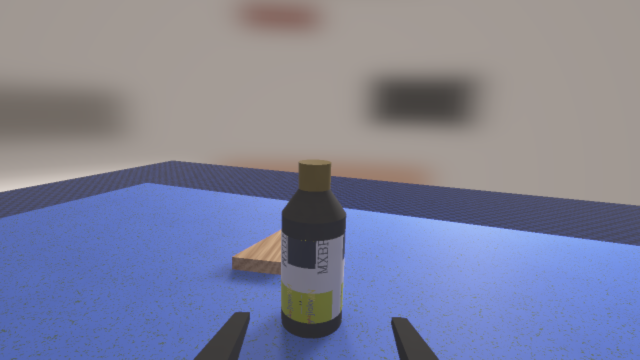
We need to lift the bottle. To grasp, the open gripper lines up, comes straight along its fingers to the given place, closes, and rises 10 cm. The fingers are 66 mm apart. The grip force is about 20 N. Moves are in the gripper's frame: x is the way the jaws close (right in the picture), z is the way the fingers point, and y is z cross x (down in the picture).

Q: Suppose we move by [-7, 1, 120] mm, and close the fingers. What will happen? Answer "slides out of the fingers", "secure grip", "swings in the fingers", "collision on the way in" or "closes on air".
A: slides out of the fingers
